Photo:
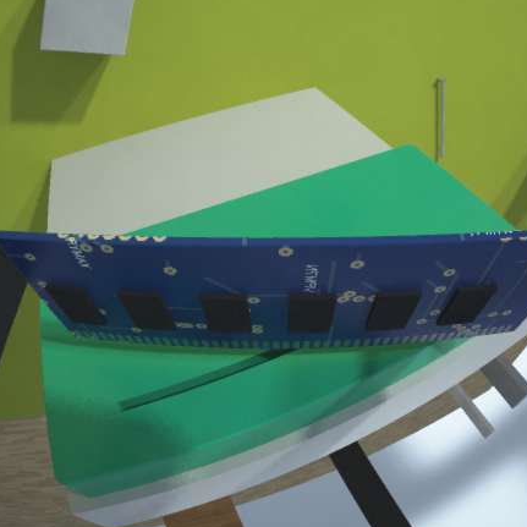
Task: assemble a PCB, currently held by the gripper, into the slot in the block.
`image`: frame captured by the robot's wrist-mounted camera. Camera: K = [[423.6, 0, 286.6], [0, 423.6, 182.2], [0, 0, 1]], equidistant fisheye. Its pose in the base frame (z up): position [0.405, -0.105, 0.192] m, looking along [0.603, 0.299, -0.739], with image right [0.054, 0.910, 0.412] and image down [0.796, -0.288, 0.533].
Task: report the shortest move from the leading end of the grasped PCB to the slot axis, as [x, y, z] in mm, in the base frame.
[0.0, 9.2, -3.0]
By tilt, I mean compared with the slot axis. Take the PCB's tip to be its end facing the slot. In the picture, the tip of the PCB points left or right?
left
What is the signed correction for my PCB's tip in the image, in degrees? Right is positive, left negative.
4°
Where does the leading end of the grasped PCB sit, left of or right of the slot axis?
Left
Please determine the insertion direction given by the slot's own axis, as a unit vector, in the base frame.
[1.00, 0.00, 0.00]
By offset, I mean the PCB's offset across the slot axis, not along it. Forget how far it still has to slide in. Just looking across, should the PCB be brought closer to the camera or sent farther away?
farther away
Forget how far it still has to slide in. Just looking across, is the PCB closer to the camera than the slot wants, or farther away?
closer
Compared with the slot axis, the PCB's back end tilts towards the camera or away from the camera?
Towards
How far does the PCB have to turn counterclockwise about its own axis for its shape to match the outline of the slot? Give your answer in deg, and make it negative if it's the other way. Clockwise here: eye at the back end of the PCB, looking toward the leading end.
24
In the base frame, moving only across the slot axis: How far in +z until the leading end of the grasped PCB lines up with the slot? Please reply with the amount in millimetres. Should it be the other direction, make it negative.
-3.0
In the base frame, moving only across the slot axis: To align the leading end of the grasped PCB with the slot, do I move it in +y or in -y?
+y
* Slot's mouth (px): (330, 329)
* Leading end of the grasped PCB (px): (298, 345)
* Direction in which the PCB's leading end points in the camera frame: [-0.01, 0.70, 0.71]
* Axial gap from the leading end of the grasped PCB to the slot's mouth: 4.7 mm
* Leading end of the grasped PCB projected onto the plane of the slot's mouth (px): (298, 356)
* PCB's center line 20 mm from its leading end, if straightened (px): (293, 284)
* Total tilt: 9°
